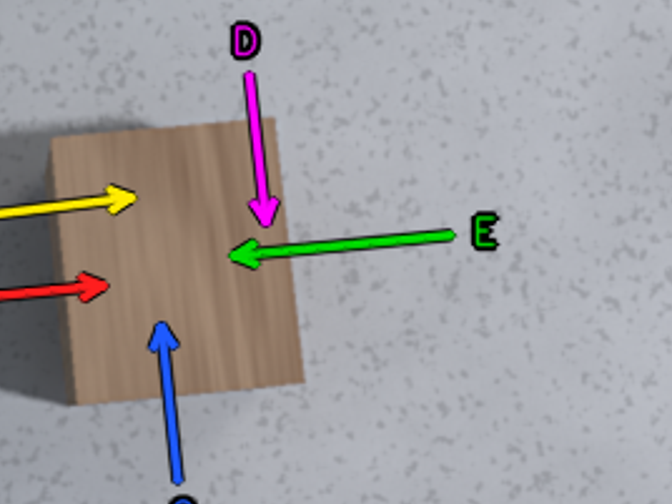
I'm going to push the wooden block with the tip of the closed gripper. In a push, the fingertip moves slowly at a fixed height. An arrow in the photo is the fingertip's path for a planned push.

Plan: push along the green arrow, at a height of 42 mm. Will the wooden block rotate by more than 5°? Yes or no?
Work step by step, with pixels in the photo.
The push goes from [450, 235] to [234, 255].
In the photo, it goes mostly left.
The center of mass is at [164, 271]. Projected to the push's height, it's at [173, 262].
The push's line passes through the center of mass.
Pushing left, through the center of mass, slides it with almost no turn.
Answer: No
